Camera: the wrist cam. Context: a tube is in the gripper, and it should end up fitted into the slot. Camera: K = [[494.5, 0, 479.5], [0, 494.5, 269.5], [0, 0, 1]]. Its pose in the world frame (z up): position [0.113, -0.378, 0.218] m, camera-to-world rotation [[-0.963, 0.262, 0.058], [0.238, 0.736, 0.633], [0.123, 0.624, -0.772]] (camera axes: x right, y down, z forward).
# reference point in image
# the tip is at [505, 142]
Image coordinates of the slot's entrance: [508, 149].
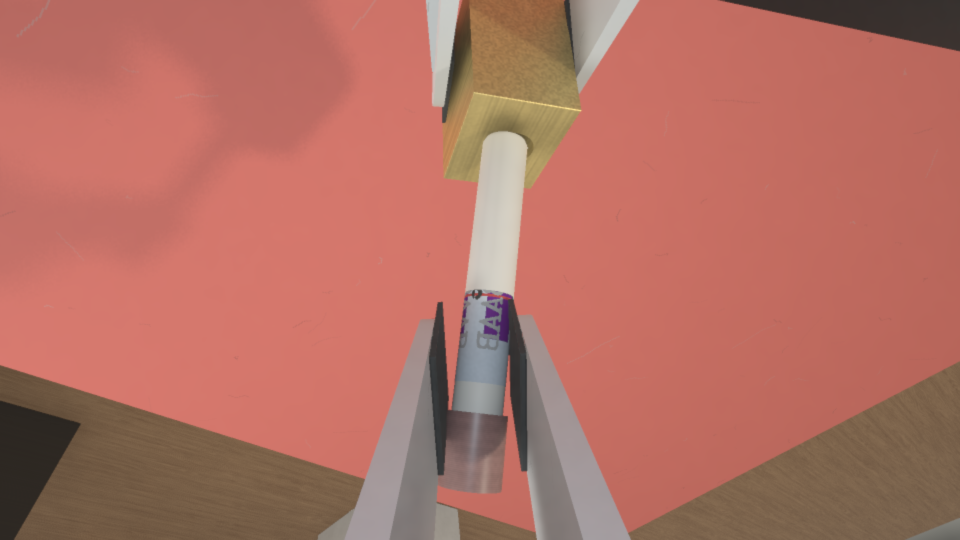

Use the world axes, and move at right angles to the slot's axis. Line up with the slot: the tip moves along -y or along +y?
+y
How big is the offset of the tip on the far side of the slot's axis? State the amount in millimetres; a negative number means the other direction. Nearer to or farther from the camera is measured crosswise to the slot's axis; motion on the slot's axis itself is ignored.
-5.2
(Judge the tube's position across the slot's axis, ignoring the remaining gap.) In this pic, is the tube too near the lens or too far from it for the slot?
Too near
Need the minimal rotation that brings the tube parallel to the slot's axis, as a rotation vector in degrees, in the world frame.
[7, -9, 3]
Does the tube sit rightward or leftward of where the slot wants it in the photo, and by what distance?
Leftward, 0.7 mm
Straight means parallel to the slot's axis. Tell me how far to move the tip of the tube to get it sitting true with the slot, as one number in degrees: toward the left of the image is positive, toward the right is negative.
9.3°
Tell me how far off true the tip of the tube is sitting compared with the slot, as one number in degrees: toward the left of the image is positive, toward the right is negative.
-9.3°
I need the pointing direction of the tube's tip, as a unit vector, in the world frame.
[-0.34, -0.51, -0.79]
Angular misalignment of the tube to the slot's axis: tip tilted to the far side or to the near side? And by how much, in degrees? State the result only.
7.3° to the near side
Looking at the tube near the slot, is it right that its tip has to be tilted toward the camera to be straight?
No
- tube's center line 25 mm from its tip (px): [494, 247]
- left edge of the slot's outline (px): [484, 151]
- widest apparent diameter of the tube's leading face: 40 px
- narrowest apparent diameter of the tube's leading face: 21 px
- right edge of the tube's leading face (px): [525, 143]
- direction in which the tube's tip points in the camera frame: [0.11, -0.96, 0.27]
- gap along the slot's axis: 2.0 mm
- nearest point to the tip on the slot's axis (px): [509, 156]
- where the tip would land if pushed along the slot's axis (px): [504, 135]
